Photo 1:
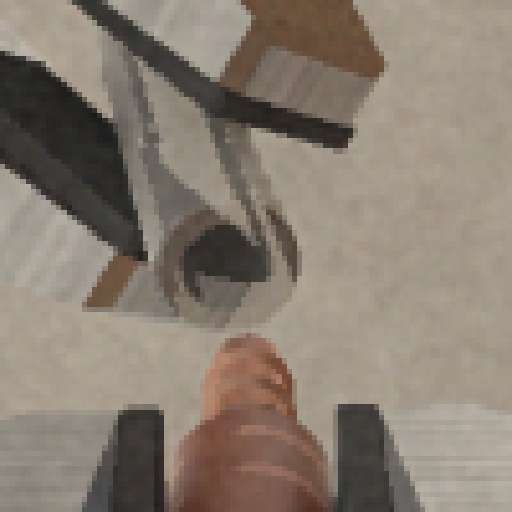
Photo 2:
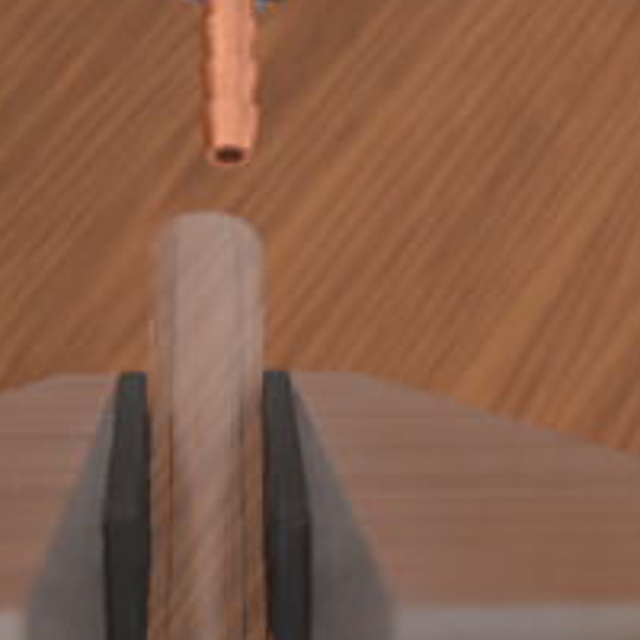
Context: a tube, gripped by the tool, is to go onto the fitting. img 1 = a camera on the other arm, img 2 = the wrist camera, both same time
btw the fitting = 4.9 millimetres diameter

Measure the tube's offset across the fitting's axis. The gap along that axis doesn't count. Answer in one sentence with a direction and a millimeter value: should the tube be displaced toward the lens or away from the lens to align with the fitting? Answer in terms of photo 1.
It should be displaced 2.9 mm away from the lens.
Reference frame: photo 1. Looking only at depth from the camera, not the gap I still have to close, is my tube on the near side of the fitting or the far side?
It's on the near side.
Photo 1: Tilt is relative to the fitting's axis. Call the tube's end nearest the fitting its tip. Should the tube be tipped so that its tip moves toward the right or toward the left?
Its tip should move toward the left.
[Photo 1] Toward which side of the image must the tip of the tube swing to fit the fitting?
Left
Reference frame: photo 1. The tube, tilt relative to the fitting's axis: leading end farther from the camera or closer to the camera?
Farther
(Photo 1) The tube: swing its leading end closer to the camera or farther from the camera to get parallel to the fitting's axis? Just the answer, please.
Closer
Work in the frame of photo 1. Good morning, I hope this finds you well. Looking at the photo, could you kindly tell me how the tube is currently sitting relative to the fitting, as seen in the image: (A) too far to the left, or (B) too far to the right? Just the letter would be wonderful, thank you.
A
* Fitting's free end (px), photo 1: [248, 367]
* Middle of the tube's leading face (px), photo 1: [227, 267]
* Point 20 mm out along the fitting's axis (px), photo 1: [246, 259]
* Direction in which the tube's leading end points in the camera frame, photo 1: [0.12, 0.41, -0.91]
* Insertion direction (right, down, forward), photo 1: [-0.01, 0.34, -0.94]
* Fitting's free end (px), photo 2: [229, 156]
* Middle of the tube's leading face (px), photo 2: [206, 241]
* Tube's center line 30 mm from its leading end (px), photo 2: [206, 602]
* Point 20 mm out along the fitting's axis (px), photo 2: [232, 384]
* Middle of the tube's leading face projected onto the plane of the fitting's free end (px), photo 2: [205, 141]
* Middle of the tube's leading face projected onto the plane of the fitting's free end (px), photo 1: [227, 316]
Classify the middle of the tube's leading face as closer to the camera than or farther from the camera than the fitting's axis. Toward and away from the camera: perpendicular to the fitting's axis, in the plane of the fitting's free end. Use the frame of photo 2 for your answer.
Closer
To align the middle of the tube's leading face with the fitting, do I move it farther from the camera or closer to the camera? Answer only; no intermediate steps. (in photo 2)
Farther
